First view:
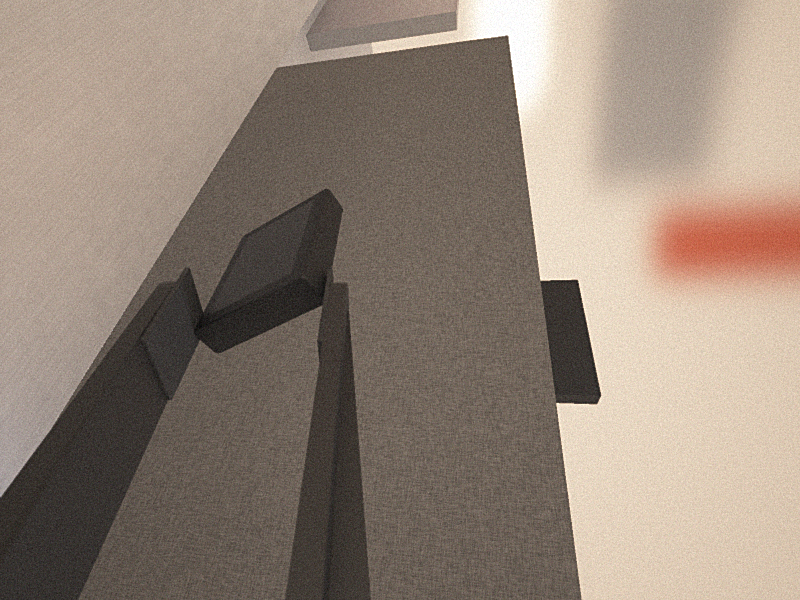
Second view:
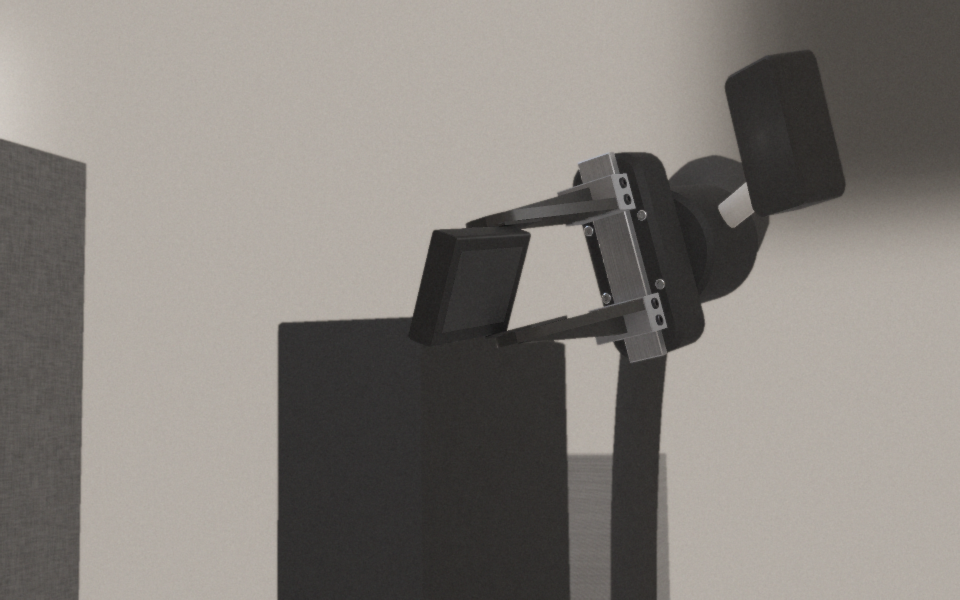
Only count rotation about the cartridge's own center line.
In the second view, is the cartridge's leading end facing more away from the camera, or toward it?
Toward

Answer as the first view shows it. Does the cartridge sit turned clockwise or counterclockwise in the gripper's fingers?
Counterclockwise
